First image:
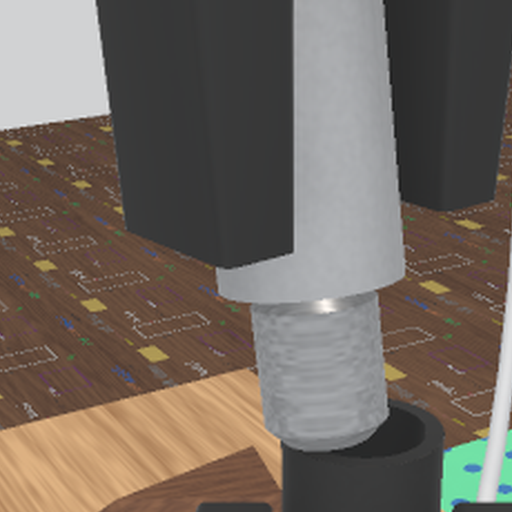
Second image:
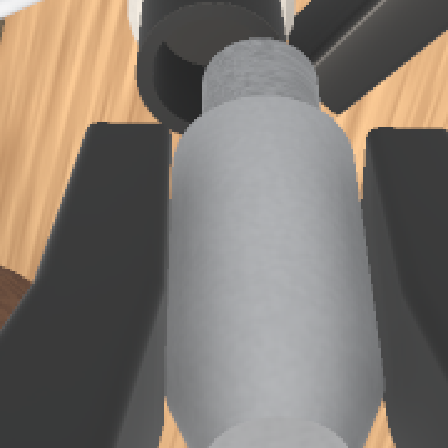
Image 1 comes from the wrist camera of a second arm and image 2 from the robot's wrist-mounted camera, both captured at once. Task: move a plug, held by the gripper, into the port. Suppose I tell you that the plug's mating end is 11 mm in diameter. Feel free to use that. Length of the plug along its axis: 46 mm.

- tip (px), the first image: (328, 436)
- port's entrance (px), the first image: (362, 429)
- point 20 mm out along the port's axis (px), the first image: (368, 215)
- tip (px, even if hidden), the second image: (259, 75)
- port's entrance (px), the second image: (212, 73)
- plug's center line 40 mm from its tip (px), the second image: (274, 398)
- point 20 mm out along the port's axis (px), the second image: (214, 176)
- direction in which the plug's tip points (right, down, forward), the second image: [0.01, -0.55, 0.84]
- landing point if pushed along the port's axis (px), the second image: (258, 72)
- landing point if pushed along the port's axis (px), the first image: (327, 444)

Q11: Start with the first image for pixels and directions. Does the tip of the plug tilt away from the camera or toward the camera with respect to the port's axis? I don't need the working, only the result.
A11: toward

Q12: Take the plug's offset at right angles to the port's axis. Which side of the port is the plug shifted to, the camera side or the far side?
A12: The camera side, 3.2 mm.

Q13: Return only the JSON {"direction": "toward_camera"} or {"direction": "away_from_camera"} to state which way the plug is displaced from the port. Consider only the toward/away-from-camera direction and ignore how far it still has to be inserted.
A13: {"direction": "toward_camera"}
